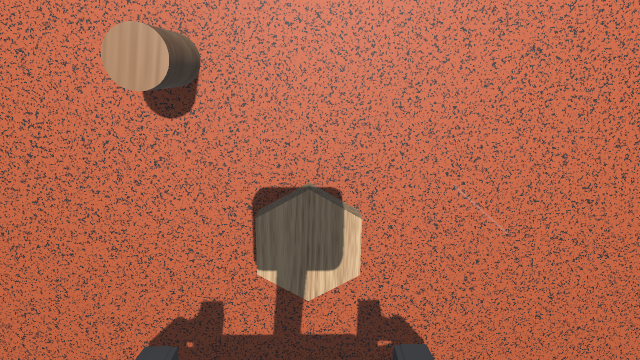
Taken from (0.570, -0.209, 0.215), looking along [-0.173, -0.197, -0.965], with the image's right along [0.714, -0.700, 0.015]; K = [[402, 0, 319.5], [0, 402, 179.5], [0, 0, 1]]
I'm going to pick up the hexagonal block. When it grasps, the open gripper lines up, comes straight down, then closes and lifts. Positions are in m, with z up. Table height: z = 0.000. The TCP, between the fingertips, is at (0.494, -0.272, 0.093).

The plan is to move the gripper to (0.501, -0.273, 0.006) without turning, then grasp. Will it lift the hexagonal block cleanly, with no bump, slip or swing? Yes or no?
Yes
